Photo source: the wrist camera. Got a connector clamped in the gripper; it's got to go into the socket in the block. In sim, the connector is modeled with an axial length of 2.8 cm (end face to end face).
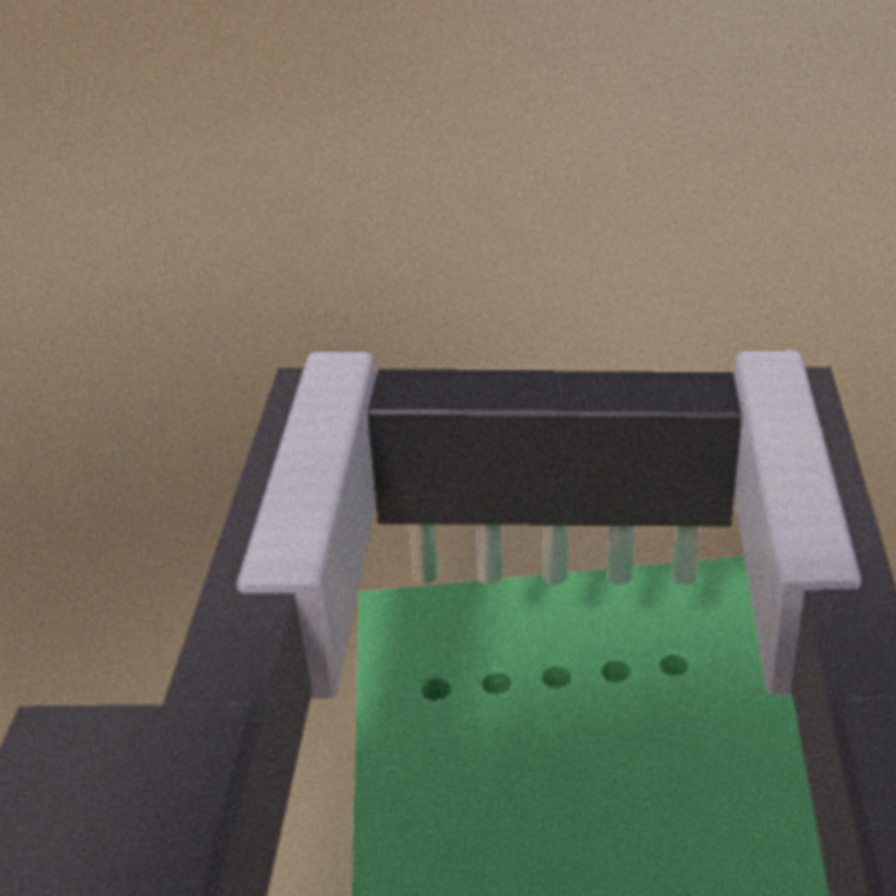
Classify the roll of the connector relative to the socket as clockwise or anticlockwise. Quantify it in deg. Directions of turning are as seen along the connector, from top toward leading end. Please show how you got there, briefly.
Across its leading end, its midline runs from [413, 575] to [696, 577]
Matched to the socket, that would run from [412, 587] to [693, 565]
So it's rolled about 7° clockwise
Answer: 7° clockwise

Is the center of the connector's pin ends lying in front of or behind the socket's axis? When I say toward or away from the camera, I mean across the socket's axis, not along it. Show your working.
Leading end at [555, 576], socket at [556, 674]
Gap along the axis ≈ 19.2 mm
Pushed straight in, it lands at [557, 682]
Its miss has a component of 7.6 px toward the viewer
Scale that way ≈ 5.74 px/mm
Offset = 7.6 / 5.74 = 1.3 mm
Answer: in front

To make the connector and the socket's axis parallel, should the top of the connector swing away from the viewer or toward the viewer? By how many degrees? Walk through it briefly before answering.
If it were straight, the connector would be seen about 46° from end-on
It's seen about 48° from end-on
Its top leans 48 - 46 = 2° away from the viewer, so its leading end points toward the viewer
Answer: 2° toward

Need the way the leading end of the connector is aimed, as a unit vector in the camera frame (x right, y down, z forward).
[-0.02, 0.84, 0.54]

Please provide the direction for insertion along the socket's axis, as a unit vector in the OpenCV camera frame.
[-0.01, 0.82, 0.57]

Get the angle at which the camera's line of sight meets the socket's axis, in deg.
42
